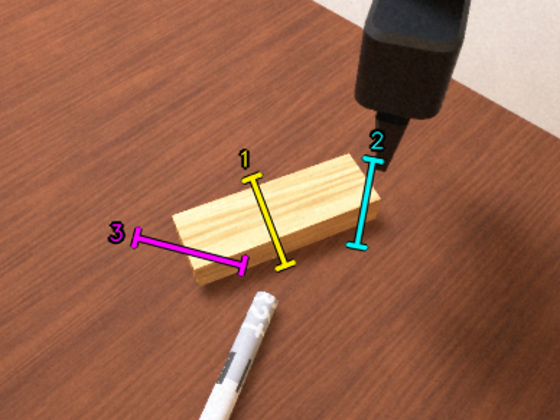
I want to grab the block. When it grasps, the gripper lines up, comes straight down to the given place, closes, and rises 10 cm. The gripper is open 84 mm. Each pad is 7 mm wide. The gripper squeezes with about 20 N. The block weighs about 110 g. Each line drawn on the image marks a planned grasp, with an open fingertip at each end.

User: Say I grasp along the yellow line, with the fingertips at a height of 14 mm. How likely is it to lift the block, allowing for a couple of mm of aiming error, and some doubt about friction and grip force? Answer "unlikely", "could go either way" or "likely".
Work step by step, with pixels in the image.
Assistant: Open fingertips: (252, 177) and (285, 265)
Way in: clear.
The fingers overlap it by 12 mm from their tips.
Width at the pads: 49 mm
Once gripped, the pads press on it about 5° from head-on.
Weight: about 110 g
Center of mass: (277, 217), 8 mm horizontally from the middle of where it's gripped
The pads can hold that.
Answer: likely
